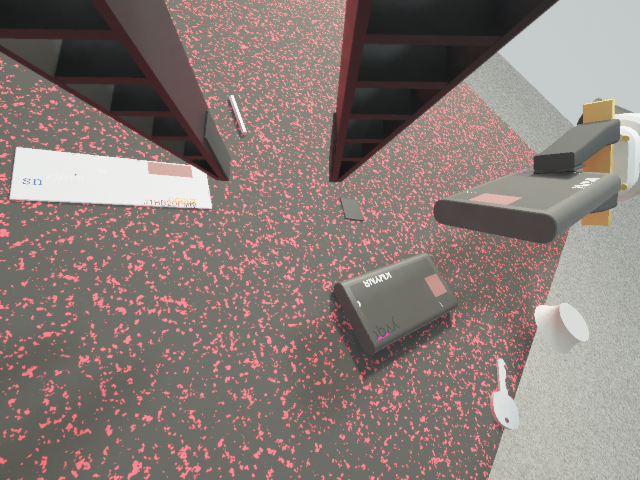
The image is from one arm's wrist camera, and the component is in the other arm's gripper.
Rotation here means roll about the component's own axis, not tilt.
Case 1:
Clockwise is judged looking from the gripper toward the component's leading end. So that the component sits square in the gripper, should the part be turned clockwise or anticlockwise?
clockwise
